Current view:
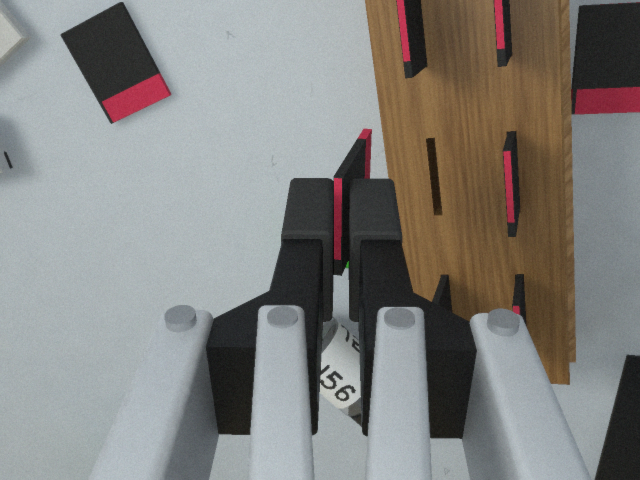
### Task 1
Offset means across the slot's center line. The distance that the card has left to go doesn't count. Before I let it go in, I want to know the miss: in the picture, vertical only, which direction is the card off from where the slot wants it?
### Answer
Up
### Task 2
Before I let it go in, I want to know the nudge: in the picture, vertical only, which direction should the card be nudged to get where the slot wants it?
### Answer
Down
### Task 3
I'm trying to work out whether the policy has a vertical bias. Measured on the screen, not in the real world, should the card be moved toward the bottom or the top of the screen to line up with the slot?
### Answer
Bottom
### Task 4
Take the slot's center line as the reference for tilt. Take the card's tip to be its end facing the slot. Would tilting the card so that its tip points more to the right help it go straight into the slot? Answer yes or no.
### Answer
yes
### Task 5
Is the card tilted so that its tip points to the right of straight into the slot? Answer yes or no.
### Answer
no
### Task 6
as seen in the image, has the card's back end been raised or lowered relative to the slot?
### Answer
it's been lowered.
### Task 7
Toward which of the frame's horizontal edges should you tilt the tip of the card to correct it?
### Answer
Toward the bottom edge
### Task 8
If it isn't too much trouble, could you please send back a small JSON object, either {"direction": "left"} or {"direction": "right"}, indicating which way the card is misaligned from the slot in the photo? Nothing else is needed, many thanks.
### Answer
{"direction": "left"}
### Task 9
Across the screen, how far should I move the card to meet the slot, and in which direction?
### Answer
13 mm to the right
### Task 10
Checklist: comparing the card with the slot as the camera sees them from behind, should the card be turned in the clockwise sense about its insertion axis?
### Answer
No
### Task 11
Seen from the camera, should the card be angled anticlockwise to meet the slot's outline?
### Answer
Yes
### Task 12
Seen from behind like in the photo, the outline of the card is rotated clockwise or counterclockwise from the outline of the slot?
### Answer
clockwise
